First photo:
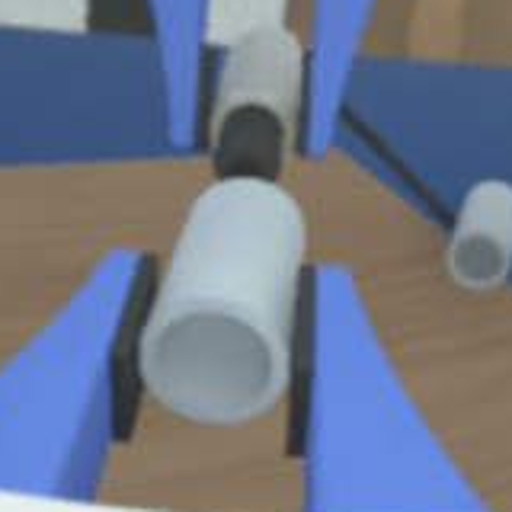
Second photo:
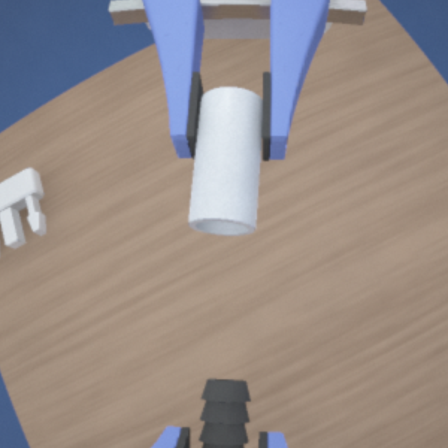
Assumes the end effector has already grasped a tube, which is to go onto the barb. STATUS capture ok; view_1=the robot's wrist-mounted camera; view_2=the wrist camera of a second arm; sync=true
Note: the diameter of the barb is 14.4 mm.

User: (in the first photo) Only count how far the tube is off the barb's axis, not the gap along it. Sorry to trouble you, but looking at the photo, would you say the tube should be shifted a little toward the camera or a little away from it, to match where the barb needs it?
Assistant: away
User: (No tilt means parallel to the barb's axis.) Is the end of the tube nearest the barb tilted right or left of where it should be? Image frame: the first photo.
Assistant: right
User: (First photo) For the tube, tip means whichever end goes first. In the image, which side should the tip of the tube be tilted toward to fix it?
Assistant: Left
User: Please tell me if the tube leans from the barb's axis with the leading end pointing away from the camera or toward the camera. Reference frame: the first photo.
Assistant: Away
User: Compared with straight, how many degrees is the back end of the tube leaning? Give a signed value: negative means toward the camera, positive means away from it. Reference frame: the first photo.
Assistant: -2°
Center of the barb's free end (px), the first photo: [244, 175]
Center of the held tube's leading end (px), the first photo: [246, 231]
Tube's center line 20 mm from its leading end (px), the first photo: [231, 290]
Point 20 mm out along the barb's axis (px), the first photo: [237, 219]
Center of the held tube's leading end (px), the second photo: [221, 228]
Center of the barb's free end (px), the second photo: [226, 380]
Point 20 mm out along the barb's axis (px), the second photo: [230, 310]
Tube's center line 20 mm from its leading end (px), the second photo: [227, 161]
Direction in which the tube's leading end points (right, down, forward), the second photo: [-0.08, 0.99, -0.07]
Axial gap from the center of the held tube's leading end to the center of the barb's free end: 42 mm
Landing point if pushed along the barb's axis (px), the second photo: [214, 380]
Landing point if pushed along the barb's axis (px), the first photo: [260, 135]
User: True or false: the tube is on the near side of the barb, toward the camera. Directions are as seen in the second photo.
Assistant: True
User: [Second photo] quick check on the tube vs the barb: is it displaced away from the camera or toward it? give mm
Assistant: toward the camera, 9 mm
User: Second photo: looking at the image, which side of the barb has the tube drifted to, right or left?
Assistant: left
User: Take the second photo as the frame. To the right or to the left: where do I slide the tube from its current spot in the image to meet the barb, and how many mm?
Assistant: To the right, 3 mm
